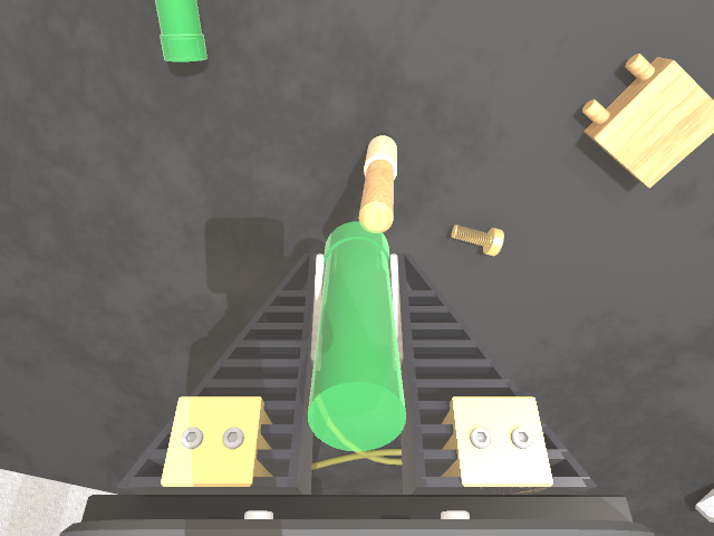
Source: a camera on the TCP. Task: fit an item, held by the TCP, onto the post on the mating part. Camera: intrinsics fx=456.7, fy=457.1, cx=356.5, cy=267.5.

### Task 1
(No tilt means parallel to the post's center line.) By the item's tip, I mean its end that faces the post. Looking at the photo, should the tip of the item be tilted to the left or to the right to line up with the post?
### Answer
To the right.

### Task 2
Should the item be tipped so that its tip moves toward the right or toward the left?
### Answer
Its tip should move toward the right.

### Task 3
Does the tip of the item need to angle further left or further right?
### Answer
Further right

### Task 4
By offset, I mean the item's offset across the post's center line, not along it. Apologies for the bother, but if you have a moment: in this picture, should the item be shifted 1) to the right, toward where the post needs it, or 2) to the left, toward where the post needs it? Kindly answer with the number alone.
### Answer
1

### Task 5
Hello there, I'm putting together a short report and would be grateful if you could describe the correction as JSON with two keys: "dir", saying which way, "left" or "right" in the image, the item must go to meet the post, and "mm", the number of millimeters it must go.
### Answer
{"dir": "right", "mm": 5}
